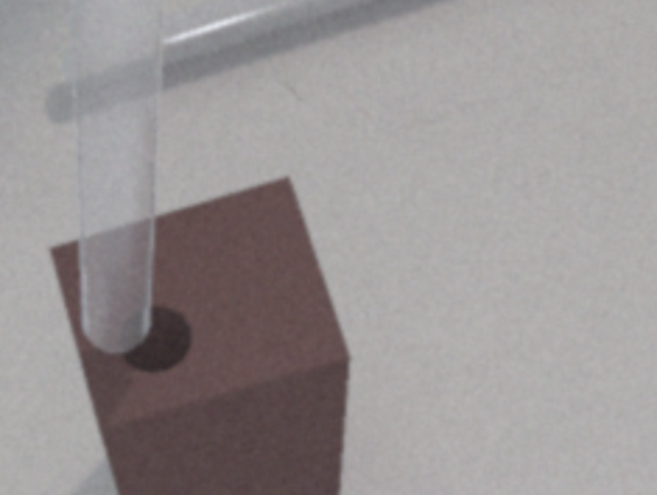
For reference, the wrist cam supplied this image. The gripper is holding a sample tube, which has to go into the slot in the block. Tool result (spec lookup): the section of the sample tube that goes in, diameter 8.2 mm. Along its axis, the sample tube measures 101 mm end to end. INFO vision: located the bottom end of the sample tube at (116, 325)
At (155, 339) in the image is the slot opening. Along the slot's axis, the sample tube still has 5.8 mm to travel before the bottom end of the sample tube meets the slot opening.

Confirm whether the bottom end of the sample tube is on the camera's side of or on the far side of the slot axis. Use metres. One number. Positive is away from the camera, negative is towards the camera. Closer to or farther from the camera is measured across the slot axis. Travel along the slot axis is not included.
-0.0005
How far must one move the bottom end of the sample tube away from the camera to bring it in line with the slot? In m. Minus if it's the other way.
+0.0005
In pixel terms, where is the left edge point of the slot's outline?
(118, 347)
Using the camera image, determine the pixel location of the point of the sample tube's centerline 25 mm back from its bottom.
(116, 196)
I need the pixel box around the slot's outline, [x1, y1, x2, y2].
[118, 305, 191, 372]
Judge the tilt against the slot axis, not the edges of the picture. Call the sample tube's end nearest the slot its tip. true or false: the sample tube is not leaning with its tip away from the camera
false
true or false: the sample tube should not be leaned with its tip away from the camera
true
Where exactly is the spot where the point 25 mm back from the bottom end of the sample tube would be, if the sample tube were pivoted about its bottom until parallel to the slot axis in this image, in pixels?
(85, 195)
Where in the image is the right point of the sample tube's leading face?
(145, 320)
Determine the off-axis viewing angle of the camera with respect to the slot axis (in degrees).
31.6
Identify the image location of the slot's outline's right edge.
(191, 330)
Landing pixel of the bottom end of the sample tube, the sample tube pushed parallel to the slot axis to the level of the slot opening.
(121, 350)
